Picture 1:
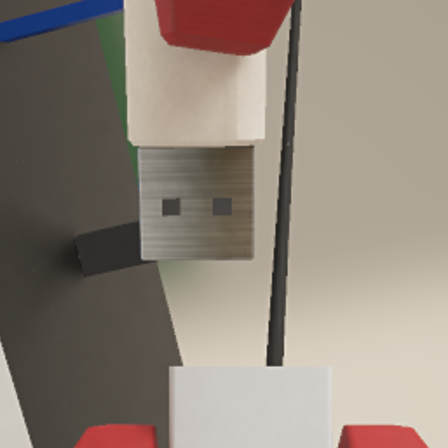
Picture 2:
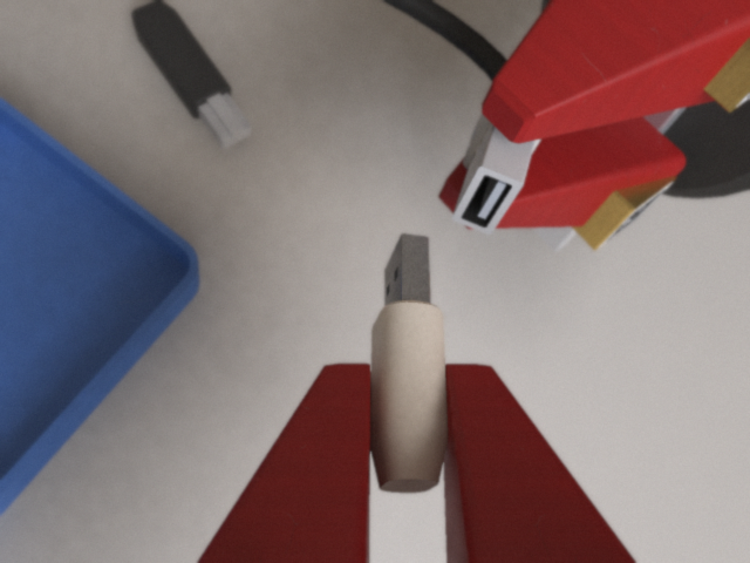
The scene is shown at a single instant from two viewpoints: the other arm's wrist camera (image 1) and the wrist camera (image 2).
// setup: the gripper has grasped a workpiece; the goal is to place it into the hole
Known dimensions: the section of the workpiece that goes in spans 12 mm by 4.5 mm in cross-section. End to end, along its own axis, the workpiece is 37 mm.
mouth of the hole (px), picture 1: (249, 366)
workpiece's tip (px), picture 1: (198, 257)
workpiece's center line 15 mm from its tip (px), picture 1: (196, 114)
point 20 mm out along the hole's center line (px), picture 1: (248, 163)
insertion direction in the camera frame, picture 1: [0.00, 1.00, -0.06]
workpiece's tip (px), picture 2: (405, 253)
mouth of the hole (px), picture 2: (485, 202)
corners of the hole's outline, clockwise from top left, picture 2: (484, 174), (513, 185), (485, 228), (460, 218)
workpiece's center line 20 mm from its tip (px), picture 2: (406, 368)
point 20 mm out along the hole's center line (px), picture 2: (455, 299)
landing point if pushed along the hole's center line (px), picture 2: (425, 199)
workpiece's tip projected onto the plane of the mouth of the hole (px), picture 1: (198, 368)

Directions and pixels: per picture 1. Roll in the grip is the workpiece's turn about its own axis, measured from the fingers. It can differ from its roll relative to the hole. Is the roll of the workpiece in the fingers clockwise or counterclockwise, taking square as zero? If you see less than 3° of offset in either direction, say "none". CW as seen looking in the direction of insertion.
clockwise

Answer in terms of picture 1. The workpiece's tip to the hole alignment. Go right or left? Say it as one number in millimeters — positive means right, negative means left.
5

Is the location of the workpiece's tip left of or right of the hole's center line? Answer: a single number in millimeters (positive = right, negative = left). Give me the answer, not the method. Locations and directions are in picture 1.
-5

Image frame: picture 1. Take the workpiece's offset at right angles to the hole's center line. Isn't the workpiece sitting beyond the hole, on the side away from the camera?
Yes

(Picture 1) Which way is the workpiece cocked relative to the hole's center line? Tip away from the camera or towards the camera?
away

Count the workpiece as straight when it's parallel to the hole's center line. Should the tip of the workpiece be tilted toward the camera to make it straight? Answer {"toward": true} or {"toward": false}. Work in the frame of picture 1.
{"toward": true}

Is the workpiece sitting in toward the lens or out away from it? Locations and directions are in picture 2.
out

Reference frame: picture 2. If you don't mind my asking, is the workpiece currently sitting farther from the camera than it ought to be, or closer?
farther
